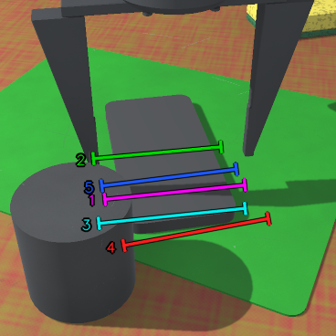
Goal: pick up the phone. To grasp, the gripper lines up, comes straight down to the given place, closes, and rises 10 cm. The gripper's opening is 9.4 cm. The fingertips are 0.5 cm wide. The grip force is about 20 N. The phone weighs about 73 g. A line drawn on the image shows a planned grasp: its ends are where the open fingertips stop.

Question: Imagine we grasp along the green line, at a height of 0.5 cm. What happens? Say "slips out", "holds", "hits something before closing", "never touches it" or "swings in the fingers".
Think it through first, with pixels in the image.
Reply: Open fingertips: [93, 158] and [221, 146]
Way in: clear.
The fingers overlap it by 0.4 cm from their tips.
Width at the pads: 7.0 cm
Once gripped, the pads press on it head-on.
Weight: about 73 g
Center of mass: [162, 154], 0.2 cm horizontally from the middle of where it's gripped
The pads can hold that.
Answer: holds
